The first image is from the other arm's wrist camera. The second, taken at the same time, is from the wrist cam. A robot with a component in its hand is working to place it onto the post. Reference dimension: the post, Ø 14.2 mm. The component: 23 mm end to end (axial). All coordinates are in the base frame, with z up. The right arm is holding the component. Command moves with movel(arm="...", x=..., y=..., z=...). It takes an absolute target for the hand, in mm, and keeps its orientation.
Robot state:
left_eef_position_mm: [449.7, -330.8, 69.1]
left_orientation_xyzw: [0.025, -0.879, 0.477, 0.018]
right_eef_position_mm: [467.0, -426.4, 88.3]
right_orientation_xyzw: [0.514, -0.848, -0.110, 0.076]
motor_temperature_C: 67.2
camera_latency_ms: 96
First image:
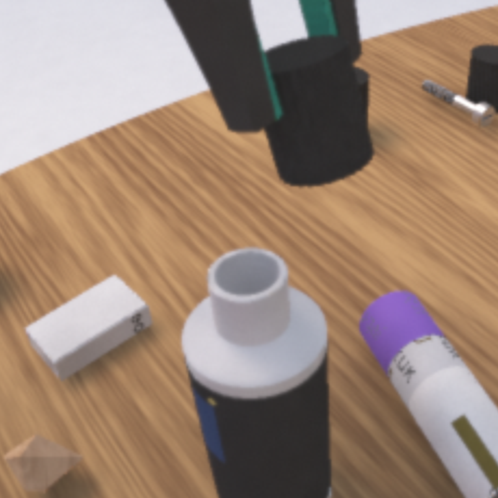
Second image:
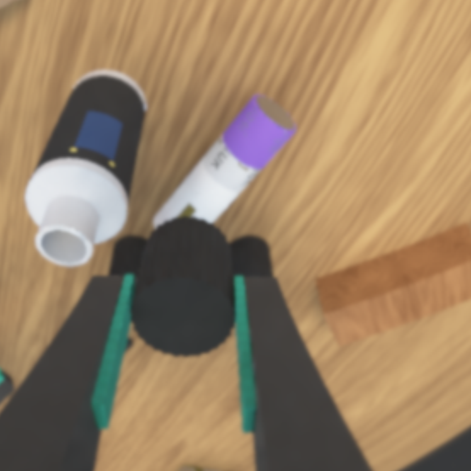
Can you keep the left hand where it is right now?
movel(arm="left", x=449.7, y=-330.8, z=69.1)
